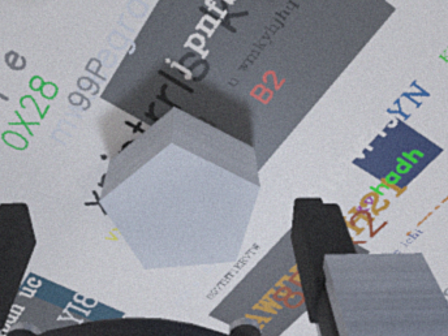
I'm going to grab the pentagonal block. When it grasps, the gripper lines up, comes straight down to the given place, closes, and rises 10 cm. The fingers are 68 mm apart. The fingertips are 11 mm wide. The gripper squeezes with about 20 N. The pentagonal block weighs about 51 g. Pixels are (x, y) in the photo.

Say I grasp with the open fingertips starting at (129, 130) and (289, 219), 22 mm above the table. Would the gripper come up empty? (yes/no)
no
